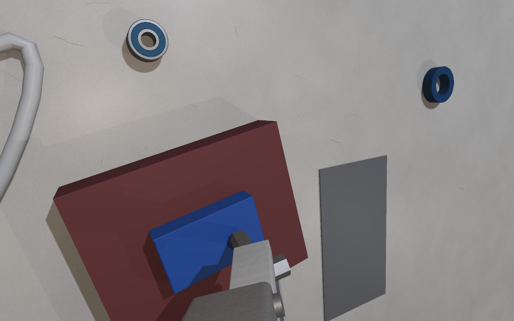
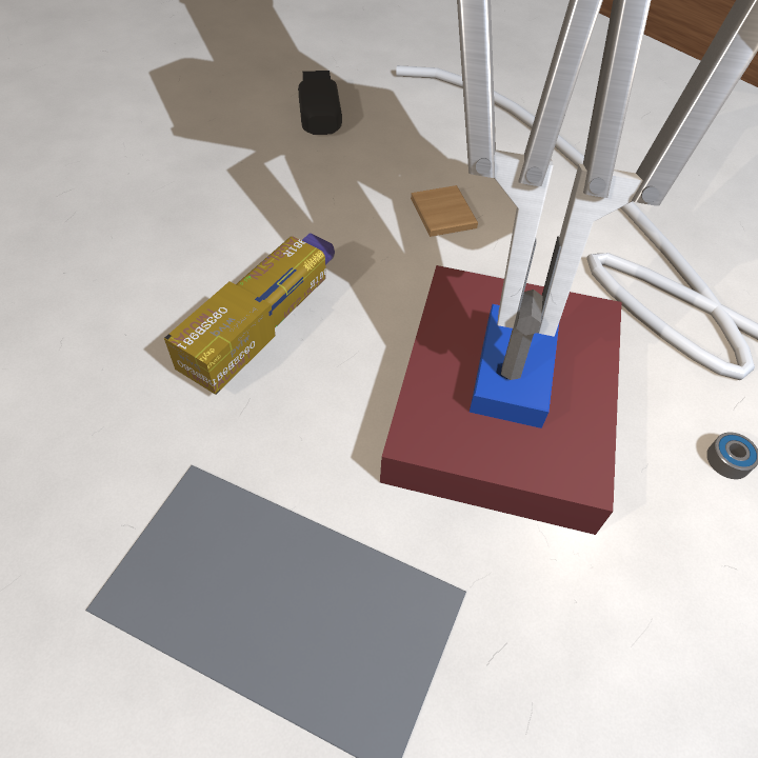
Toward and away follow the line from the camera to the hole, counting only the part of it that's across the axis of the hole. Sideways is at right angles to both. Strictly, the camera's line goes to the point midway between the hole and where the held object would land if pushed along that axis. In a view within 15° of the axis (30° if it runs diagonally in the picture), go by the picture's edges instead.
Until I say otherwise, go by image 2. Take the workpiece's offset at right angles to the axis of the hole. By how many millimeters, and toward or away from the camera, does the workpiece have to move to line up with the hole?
1.7 mm away from the camera.
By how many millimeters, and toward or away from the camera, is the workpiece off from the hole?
1.7 mm toward the camera.
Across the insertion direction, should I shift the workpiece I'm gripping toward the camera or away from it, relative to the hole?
I should shift it away from the camera.
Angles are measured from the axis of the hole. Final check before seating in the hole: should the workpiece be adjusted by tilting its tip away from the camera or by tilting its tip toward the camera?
It should be adjusted by tilting its tip 10° away from the camera.
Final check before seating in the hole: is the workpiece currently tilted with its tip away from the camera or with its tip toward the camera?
It is tilted with its tip 10° toward the camera.
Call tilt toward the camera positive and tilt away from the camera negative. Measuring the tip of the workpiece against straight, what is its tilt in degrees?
+10°
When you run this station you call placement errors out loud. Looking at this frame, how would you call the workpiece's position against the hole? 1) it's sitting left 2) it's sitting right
2
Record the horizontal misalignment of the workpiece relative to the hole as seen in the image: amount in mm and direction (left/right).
1.7 mm right
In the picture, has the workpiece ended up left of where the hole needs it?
No
